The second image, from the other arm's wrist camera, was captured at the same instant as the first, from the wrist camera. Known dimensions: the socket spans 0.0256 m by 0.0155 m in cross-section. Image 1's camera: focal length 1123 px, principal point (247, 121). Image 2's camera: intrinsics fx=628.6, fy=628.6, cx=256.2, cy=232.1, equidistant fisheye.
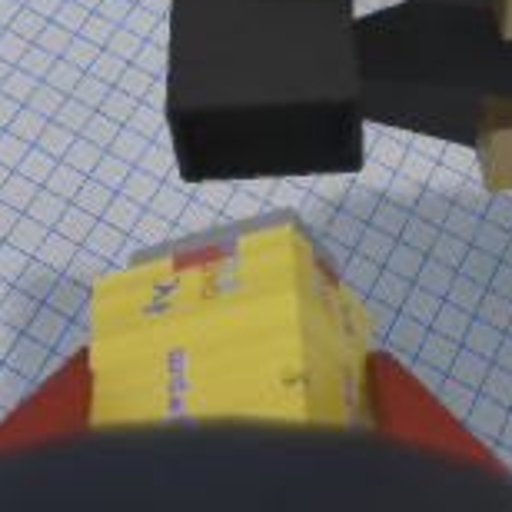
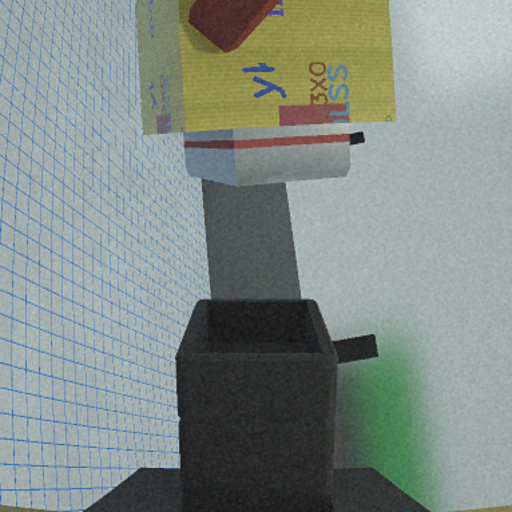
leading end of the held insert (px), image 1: (233, 251)
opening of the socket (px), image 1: (267, 141)
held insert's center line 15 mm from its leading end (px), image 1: (237, 349)
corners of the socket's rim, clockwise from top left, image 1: (177, 114), (350, 103), (352, 167), (191, 177)
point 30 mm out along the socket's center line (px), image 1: (271, 314)
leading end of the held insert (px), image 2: (260, 175)
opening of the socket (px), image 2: (256, 323)
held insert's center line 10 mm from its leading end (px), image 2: (255, 105)
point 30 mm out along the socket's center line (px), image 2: (256, 101)
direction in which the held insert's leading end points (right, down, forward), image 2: [0.06, 0.98, 0.17]
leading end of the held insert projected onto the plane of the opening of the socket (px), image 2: (260, 313)
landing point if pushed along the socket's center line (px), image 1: (233, 141)
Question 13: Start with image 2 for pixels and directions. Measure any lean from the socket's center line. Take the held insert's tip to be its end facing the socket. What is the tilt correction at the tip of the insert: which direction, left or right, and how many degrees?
Left, 3.4°
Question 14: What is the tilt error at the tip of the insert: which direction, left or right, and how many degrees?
Right, 3.4°
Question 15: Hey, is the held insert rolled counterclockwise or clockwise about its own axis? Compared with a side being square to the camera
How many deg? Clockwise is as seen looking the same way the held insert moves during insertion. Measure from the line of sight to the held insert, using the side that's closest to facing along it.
20.0° counterclockwise
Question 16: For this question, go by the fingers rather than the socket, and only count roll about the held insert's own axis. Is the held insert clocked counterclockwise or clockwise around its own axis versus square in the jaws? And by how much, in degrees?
26.3° counterclockwise
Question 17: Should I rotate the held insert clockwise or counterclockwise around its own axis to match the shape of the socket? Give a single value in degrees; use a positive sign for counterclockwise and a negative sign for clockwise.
-19.9
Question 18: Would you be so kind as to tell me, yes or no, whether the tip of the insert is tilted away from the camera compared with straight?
Yes
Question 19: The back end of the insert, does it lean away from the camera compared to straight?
No
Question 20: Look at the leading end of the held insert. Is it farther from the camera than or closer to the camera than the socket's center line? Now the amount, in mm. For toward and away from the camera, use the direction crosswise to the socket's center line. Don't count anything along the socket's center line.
5.2 mm farther
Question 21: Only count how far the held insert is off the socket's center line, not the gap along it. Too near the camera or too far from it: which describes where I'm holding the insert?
Too far from it.
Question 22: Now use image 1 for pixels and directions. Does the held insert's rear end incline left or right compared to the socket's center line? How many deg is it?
2.4° right
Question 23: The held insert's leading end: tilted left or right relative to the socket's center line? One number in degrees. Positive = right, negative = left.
-2.4
